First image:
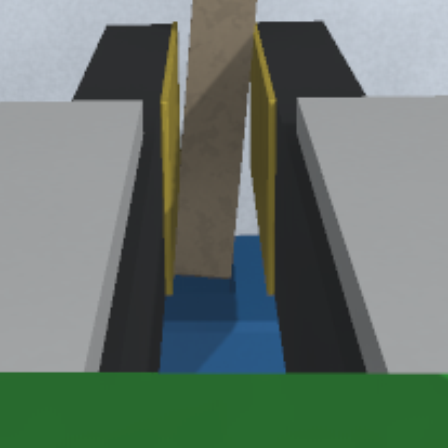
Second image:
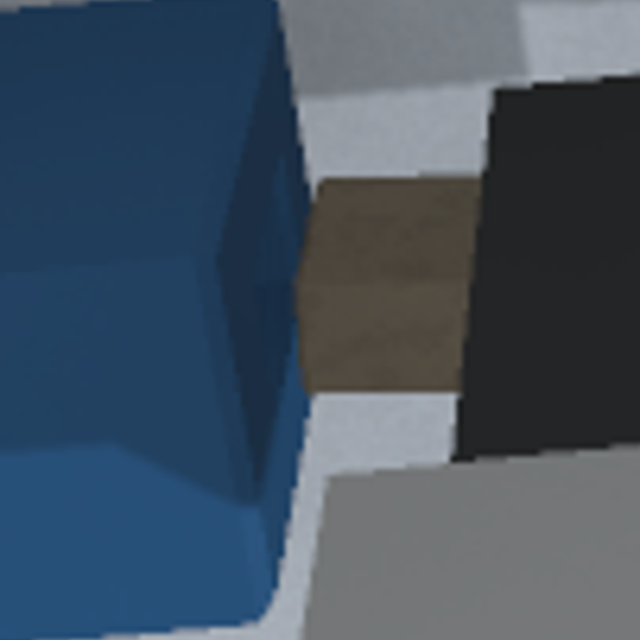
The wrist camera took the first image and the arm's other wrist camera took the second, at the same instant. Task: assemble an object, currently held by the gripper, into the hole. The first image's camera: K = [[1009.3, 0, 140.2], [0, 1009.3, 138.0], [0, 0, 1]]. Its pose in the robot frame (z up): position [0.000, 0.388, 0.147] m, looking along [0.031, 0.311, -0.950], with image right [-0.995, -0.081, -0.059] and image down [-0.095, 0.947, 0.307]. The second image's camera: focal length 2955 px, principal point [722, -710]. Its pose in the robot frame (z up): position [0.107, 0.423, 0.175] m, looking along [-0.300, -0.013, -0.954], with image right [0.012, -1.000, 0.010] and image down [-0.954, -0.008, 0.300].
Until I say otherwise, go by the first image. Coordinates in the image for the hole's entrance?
[198, 272]
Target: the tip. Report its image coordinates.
[201, 261]
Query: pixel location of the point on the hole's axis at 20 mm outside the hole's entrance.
[196, 133]
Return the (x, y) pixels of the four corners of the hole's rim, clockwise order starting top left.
[168, 254], [228, 254], [231, 291], [165, 291]
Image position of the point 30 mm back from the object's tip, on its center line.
[219, 47]
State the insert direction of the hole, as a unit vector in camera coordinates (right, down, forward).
[0.03, 0.95, 0.31]
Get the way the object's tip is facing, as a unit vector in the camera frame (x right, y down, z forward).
[-0.06, 0.95, 0.31]
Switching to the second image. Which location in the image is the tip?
[307, 283]
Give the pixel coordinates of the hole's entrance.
[279, 279]
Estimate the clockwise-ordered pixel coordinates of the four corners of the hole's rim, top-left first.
[282, 163], [301, 280], [277, 401], [255, 279]
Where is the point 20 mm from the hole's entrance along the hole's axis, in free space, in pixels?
[603, 249]
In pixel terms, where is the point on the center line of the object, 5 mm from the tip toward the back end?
[389, 282]
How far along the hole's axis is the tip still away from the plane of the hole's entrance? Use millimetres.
1.7 mm
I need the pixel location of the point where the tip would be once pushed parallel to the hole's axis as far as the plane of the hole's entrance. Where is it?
[280, 286]
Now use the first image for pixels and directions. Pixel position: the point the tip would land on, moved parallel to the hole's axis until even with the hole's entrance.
[201, 272]
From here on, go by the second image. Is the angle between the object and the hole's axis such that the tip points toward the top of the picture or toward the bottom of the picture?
up
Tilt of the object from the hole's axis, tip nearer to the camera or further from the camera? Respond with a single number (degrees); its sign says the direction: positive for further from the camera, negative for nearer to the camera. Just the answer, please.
-3.1
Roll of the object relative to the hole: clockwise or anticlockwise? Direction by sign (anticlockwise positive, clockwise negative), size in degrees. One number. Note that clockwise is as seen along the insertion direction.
0.0
